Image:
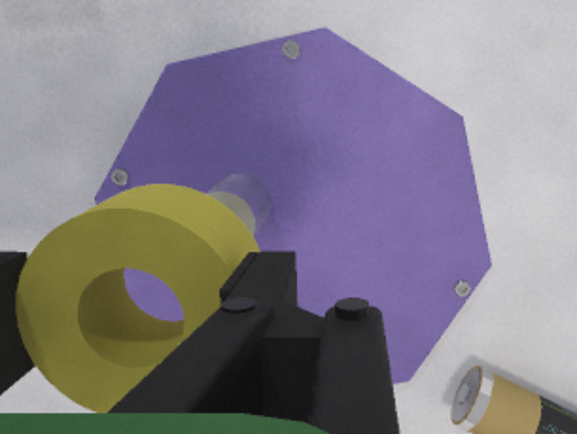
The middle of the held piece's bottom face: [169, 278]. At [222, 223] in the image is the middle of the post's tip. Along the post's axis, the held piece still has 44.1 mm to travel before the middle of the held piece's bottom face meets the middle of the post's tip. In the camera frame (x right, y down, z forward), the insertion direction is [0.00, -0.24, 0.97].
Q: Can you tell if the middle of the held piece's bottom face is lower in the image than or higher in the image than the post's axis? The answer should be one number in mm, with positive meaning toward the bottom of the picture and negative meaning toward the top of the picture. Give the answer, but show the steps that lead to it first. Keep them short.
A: Leading end at [169, 278], post at [222, 223]
Gap along the axis ≈ 44.1 mm
Pushed straight on, it lands at [221, 223]
Its miss has a component of 0.0 px toward the bottom of the picture
Scale that way ≈ 3.4 px/mm
Offset = 0.0 / 3.4 = 0.0 mm
So: 0.0
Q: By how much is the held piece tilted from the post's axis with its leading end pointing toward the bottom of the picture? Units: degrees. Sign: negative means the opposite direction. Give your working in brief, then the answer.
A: Leading end at [169, 278]
20 mm back along its center line: [133, 316]
If it were straight, that would be at [133, 316]
The difference has a component of 0.6 px toward the top of the picture
At about 5.0 px/mm, that's 0.6 / 5.0 = 0.1 mm
Its tail end leans asin(0.1 / 20) = 0° that way
So: 0
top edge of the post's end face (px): [220, 191]
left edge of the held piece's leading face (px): [72, 278]
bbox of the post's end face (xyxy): [189, 191, 255, 255]
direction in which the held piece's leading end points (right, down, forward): [0.00, -0.23, 0.97]
